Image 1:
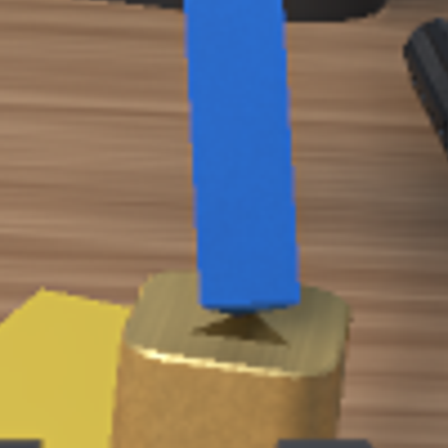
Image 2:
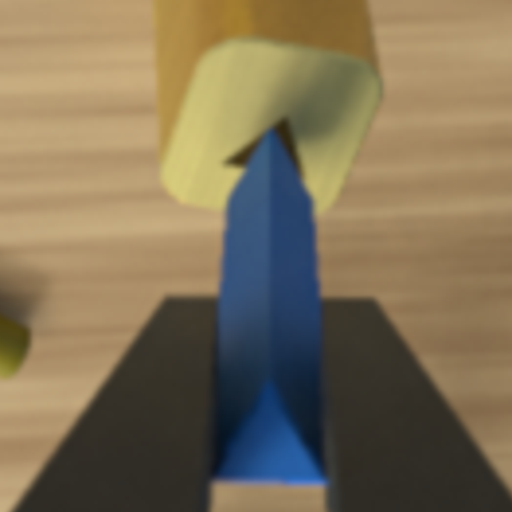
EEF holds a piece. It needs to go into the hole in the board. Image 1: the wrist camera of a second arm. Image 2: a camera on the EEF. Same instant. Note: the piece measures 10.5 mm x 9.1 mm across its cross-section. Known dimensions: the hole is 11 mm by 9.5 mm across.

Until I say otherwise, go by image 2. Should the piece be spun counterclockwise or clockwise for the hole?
Clockwise
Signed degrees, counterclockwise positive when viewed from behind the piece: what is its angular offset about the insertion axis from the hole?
+15.8
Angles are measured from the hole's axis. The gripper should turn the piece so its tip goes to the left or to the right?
So the tip goes to the left.
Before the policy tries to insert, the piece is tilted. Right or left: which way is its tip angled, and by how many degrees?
Right, 1.8 degrees
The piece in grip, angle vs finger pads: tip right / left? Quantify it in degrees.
0.0°
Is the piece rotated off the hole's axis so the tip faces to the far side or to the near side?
far side
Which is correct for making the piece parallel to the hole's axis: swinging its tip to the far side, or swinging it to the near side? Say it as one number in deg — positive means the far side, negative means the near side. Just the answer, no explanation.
-26.9
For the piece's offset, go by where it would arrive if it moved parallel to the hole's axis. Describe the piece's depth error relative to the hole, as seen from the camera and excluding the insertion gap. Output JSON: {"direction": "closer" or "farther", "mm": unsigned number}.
{"direction": "farther", "mm": 1.1}
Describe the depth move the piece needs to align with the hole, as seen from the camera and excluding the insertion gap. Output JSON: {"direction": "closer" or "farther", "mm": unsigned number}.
{"direction": "closer", "mm": 1.1}
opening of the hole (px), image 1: (243, 329)
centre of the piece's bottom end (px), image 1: (245, 311)
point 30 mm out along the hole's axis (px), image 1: (273, 54)
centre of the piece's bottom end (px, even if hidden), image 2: (270, 173)
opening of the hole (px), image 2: (271, 153)
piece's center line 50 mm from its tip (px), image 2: (269, 325)
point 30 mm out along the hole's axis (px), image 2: (291, 340)
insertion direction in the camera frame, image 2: [-0.08, -0.63, 0.77]
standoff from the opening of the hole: 2.4 mm
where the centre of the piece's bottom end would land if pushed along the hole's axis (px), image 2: (268, 160)
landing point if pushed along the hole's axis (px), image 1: (243, 332)
